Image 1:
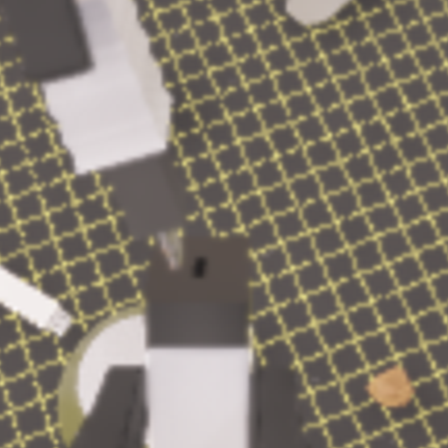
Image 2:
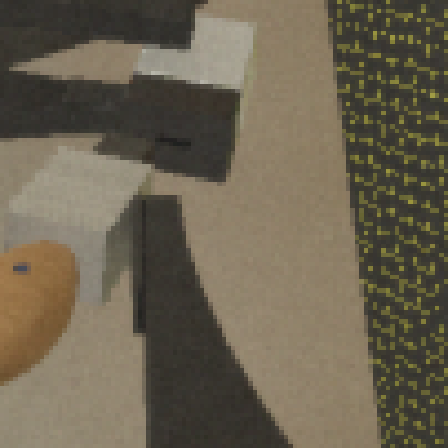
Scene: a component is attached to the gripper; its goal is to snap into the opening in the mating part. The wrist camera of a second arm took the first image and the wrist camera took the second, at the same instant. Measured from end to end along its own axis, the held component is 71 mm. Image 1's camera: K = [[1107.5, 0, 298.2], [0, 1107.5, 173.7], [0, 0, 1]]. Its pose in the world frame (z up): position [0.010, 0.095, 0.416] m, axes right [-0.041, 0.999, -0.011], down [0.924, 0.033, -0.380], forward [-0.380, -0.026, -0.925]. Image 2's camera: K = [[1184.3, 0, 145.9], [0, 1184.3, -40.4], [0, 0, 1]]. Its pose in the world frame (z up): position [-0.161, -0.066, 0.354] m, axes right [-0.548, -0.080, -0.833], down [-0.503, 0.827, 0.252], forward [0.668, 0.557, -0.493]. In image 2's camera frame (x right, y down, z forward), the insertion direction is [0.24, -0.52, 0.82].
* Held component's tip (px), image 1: [177, 258]
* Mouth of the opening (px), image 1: [199, 267]
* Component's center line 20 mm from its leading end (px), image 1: [129, 141]
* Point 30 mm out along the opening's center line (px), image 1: [195, 81]
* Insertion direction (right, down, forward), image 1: [-0.02, 0.91, 0.42]
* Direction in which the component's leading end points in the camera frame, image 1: [0.28, 0.84, 0.47]
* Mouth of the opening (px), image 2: [174, 141]
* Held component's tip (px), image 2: [141, 140]
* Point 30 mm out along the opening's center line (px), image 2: [131, 266]
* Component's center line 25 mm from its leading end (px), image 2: [95, 202]
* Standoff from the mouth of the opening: 4.4 mm
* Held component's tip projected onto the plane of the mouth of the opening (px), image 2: [147, 124]
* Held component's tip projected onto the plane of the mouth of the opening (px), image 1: [178, 284]
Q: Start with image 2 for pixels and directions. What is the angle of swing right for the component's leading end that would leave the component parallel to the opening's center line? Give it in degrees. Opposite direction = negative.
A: -7
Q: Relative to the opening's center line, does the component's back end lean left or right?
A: Left
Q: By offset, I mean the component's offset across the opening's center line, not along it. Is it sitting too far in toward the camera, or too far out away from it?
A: Too far in toward the camera
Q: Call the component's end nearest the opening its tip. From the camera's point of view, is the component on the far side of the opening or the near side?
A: The near side
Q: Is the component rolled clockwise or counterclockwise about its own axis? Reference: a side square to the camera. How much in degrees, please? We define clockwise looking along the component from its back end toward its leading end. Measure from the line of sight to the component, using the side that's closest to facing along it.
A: Can't tell exactly from this view: somewhere between 12° counterclockwise and 53° counterclockwise. A closer look or another angle would help.
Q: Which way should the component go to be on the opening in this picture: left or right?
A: right
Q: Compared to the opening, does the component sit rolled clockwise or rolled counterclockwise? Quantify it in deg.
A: Hard to tell from this view: somewhere between 4° clockwise and 26° counterclockwise. A closer look or another angle would help.
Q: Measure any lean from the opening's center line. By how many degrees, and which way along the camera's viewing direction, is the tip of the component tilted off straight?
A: 16° away from the camera
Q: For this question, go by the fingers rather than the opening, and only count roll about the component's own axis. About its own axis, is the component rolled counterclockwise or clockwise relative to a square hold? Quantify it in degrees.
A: Hard to tell from this view: probably between 9° clockwise and 21° counterclockwise. I'd look again from closer, or from another side.
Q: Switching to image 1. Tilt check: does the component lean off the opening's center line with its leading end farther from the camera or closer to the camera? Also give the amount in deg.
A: 2° farther
